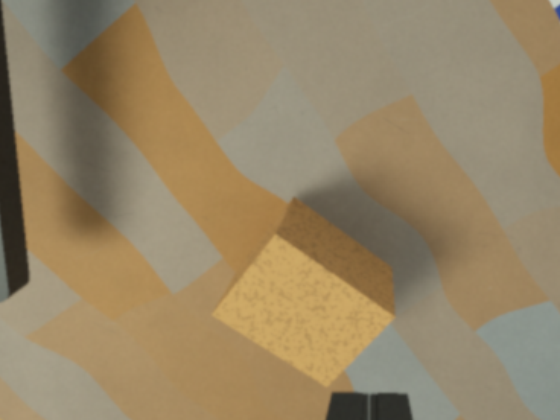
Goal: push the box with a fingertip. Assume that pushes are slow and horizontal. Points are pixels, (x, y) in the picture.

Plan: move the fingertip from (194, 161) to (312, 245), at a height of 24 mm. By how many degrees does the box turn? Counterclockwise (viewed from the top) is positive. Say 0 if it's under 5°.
-29
